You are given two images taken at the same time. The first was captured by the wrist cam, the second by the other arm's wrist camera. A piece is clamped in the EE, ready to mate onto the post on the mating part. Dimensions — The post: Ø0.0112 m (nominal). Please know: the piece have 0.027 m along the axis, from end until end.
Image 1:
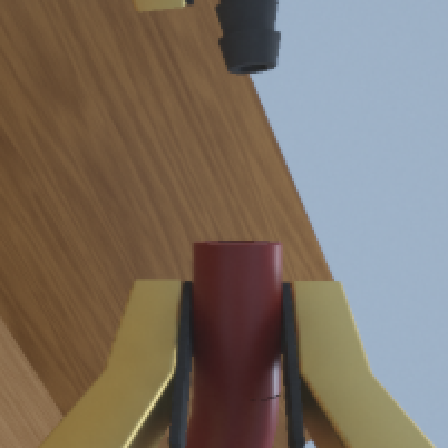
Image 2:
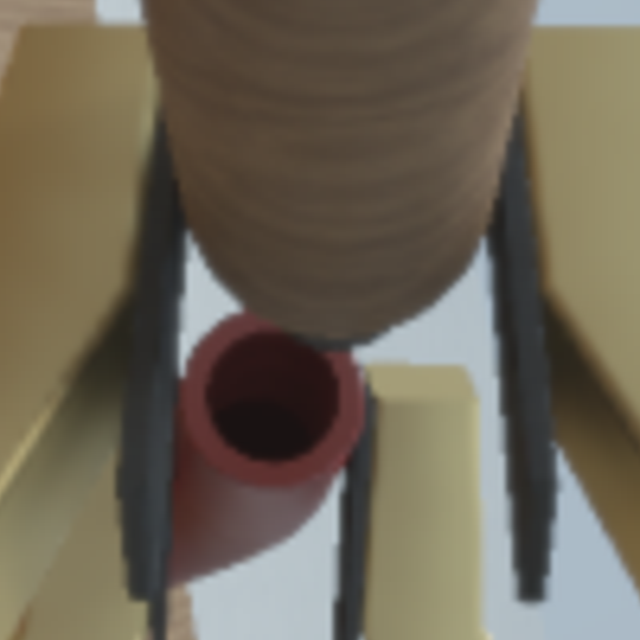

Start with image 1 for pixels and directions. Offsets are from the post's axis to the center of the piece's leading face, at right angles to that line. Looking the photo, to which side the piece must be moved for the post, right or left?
Right
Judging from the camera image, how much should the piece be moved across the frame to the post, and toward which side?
5.5 mm toward the right
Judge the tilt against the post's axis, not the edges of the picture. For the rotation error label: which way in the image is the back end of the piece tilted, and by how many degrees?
Left, 5.4°
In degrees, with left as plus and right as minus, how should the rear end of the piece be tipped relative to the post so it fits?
-5.4°
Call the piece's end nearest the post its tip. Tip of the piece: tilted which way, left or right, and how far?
5.4° to the right
